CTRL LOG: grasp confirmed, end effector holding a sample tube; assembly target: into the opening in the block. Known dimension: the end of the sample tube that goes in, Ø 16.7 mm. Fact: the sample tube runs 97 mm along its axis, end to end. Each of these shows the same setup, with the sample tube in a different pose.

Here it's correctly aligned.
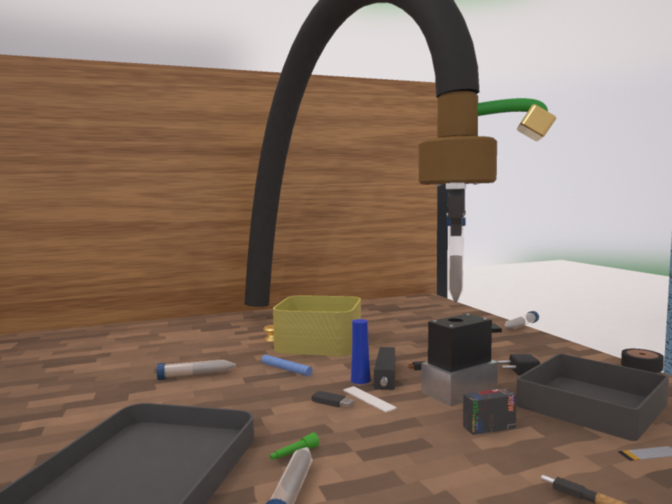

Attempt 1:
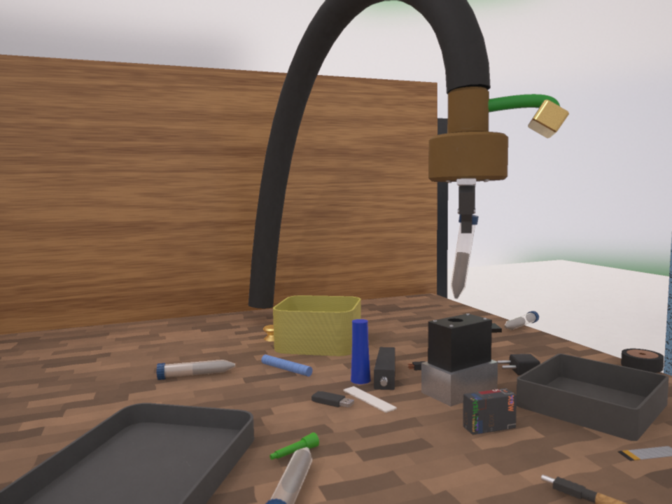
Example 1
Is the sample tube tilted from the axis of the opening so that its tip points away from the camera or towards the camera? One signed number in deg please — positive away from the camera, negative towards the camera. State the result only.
4

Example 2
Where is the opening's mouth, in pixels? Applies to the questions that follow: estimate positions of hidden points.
(455, 320)

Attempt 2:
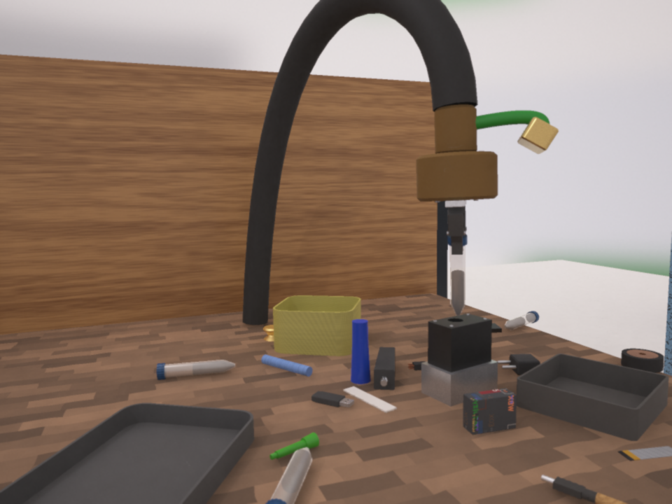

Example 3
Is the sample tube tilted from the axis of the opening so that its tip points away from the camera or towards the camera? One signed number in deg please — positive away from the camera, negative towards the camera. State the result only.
15

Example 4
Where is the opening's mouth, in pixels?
(455, 320)

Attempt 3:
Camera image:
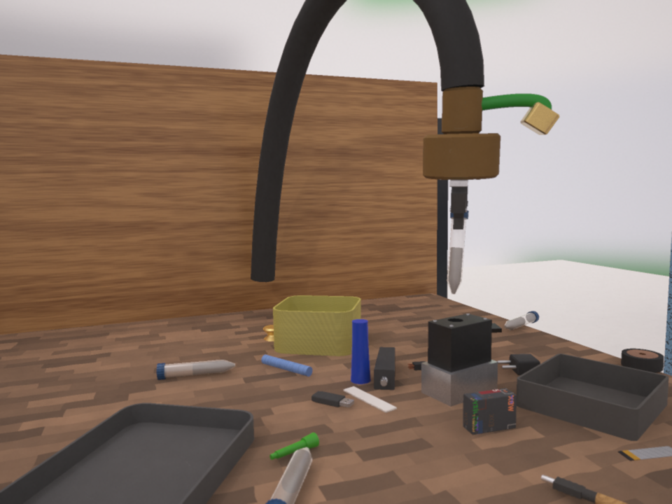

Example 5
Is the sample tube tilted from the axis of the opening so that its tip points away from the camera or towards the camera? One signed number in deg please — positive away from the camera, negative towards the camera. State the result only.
-12

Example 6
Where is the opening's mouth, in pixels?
(455, 320)

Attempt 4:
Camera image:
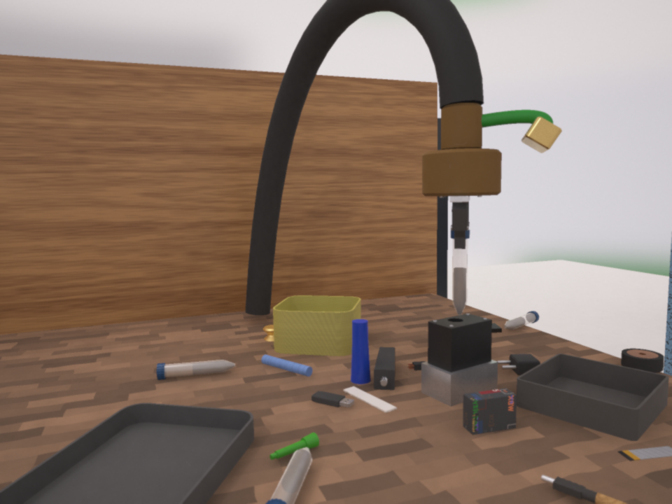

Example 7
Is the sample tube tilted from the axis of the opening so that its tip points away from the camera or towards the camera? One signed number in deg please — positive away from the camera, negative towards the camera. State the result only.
2

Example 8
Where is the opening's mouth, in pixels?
(455, 320)

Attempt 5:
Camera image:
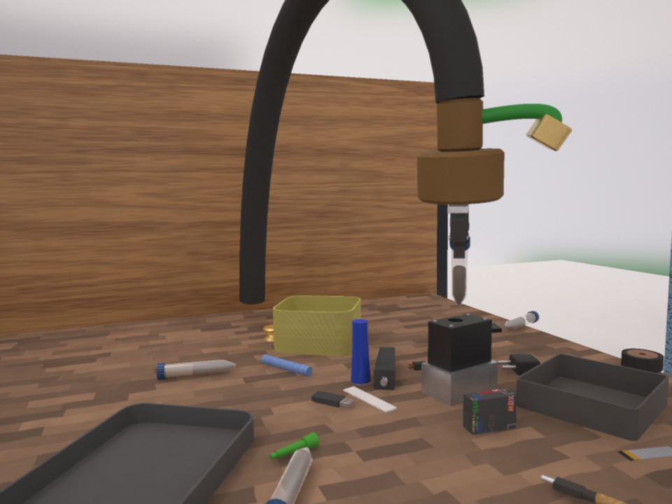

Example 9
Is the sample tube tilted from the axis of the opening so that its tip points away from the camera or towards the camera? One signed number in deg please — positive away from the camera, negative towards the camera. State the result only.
35

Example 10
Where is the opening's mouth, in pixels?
(455, 320)

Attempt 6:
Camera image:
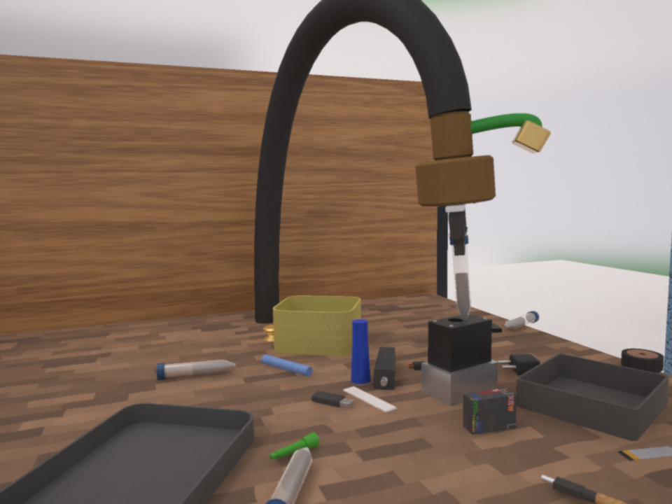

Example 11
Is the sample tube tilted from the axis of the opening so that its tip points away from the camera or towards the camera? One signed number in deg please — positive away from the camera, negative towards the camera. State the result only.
2

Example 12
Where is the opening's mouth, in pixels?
(455, 320)

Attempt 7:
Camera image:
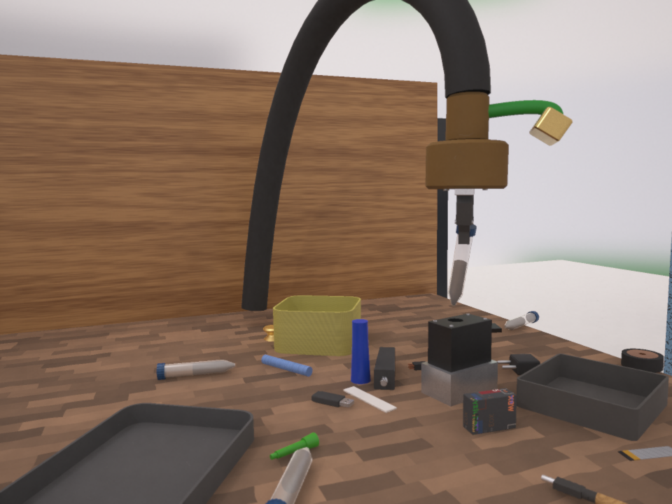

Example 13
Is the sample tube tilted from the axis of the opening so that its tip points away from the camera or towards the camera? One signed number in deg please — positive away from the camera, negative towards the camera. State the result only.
16

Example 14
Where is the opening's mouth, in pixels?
(455, 320)
